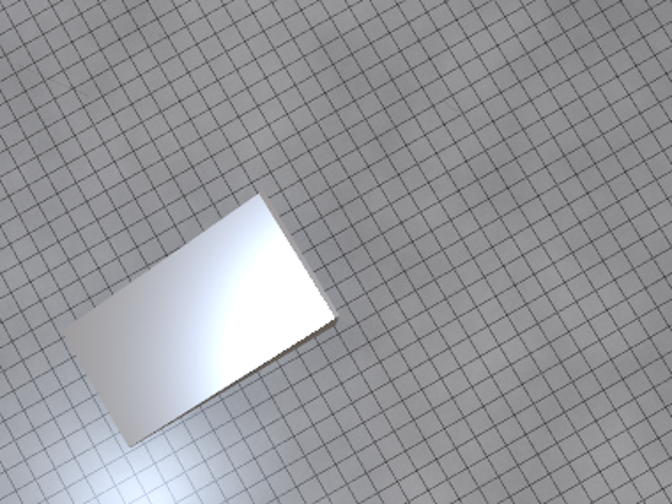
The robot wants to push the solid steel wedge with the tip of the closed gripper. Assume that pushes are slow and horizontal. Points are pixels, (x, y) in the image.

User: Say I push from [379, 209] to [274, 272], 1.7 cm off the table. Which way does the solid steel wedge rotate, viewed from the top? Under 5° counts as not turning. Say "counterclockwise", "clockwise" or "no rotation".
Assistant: no rotation

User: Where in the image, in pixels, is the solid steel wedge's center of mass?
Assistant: [224, 308]

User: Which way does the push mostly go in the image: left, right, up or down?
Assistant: left
